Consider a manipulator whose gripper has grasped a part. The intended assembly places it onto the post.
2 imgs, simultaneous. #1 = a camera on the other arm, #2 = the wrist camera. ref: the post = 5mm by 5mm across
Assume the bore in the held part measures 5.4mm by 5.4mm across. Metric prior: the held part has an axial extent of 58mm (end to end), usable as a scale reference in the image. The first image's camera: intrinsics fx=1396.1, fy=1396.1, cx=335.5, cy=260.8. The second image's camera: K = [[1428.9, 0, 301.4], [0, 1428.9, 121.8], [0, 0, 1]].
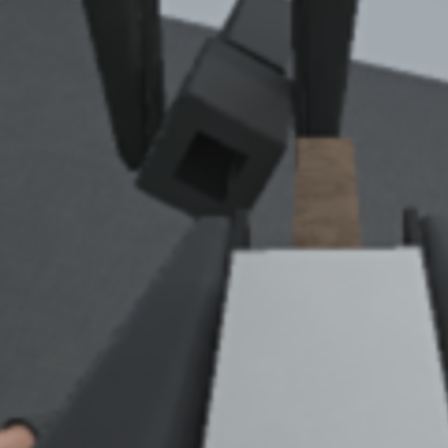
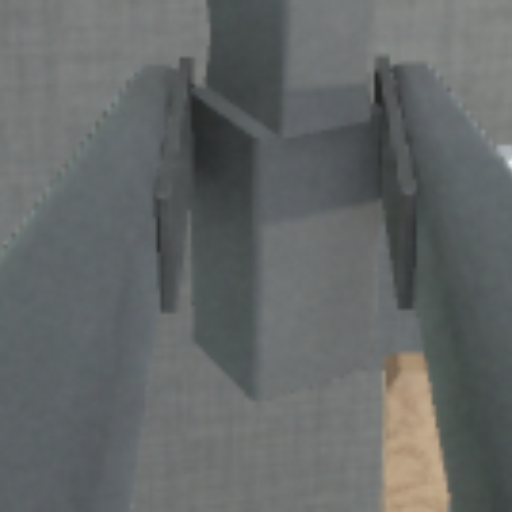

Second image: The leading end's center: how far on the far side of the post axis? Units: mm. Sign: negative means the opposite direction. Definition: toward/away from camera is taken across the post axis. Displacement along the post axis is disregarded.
0.1

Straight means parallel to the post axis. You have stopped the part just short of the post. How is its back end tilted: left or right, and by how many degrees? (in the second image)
Right, 2°

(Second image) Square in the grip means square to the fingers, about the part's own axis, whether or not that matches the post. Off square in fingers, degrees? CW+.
-30°

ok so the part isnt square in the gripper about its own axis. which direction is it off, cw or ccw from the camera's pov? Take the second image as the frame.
ccw

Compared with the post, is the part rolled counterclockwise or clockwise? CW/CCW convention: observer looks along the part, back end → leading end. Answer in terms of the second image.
counterclockwise

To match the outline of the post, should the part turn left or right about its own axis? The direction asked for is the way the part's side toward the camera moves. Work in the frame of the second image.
left

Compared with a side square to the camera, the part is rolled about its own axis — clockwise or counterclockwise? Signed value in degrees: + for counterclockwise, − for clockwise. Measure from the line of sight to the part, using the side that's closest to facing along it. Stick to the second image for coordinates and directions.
31

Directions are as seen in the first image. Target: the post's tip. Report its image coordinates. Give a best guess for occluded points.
(325, 160)

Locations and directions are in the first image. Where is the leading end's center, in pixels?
(210, 166)

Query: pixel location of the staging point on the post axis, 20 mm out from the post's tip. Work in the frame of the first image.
(324, 102)

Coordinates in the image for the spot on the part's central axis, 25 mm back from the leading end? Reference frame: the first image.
(233, 94)

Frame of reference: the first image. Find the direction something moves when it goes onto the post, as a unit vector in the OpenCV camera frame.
[0.01, 0.38, -0.93]

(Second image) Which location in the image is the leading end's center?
(281, 354)

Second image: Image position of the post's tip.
(417, 362)

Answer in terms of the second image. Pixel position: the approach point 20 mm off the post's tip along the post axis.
(423, 129)

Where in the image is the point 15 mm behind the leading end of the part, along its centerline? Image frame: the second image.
(284, 183)

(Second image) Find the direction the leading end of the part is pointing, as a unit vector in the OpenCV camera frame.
[-0.02, 0.92, 0.39]

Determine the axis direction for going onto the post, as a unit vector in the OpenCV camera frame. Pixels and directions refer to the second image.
[0.01, 0.92, 0.38]

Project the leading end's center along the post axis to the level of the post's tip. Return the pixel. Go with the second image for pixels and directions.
(281, 359)

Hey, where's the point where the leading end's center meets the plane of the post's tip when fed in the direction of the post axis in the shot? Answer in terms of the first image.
(209, 168)

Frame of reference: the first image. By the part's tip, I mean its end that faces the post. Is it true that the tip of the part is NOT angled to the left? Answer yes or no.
no

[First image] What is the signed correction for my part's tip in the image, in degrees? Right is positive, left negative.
2°
